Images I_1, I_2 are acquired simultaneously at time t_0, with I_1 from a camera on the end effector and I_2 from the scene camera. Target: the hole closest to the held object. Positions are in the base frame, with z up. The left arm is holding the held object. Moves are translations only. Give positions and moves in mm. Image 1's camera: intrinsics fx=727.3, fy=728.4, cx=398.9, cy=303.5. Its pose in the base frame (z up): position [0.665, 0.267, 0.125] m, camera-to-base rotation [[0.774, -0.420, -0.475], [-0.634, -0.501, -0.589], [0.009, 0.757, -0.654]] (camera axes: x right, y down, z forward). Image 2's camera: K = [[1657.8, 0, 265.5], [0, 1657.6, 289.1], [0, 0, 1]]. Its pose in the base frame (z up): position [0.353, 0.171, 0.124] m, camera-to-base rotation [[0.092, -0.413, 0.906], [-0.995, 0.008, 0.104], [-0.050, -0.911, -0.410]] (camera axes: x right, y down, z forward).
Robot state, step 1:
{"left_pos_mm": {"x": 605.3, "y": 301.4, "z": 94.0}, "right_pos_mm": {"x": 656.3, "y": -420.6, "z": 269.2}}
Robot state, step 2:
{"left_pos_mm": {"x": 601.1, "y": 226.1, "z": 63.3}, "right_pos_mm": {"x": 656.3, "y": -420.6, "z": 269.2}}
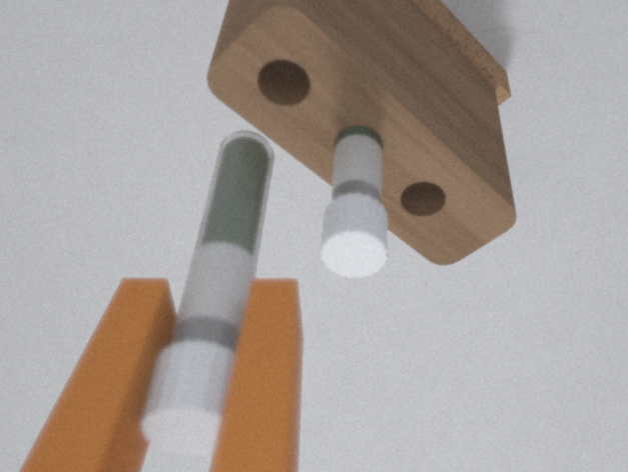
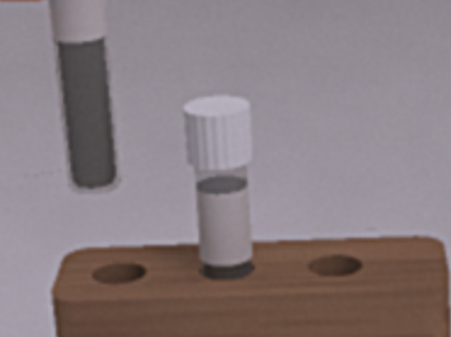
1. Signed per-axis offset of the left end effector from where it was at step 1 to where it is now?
{"x": -4.2, "y": -75.3, "z": -30.7}
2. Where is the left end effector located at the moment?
{"x": 601.1, "y": 226.1, "z": 63.3}
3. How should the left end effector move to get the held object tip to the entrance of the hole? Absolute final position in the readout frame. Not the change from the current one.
{"x": 605.2, "y": 224.3, "z": 45.9}
